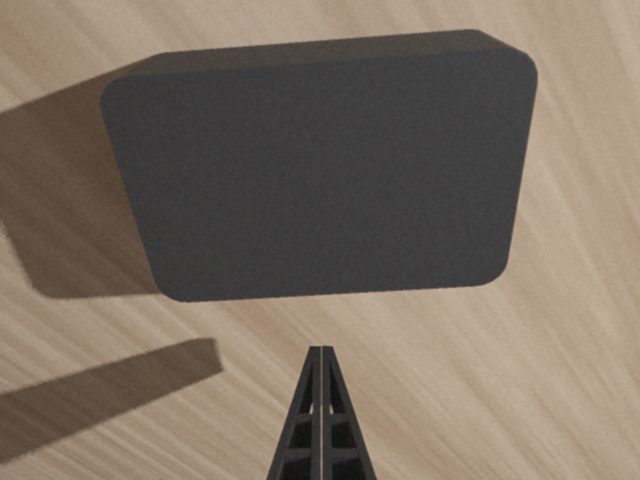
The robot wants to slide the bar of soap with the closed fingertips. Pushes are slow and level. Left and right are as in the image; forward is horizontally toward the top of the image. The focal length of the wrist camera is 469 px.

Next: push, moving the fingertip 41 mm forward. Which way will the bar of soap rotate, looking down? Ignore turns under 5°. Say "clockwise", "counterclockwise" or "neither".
neither

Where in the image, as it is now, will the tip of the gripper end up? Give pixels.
(322, 233)

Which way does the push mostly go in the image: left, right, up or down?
up
